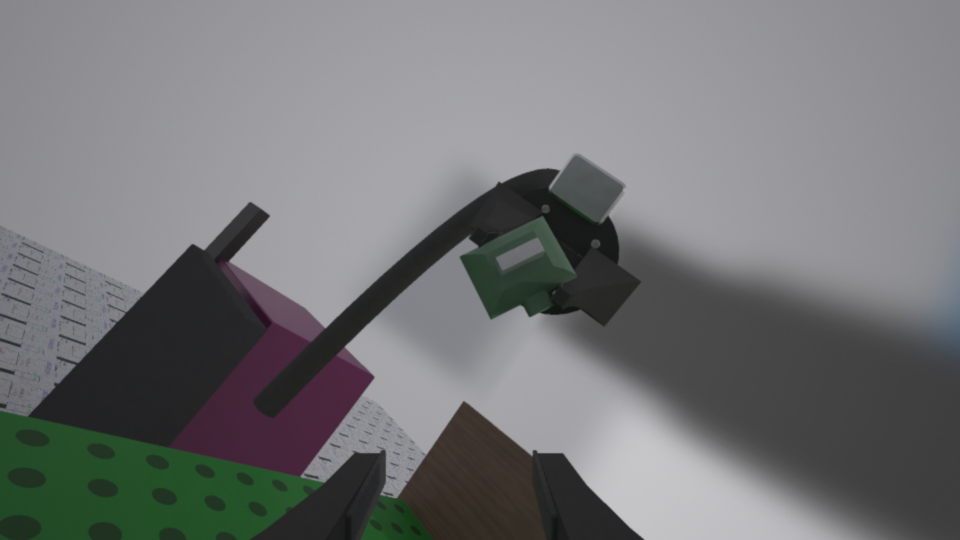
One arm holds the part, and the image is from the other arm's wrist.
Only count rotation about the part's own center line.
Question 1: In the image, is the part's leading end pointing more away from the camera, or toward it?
toward
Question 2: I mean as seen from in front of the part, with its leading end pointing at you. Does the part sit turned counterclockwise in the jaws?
no
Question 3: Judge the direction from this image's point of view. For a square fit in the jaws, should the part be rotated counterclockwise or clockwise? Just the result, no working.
counterclockwise
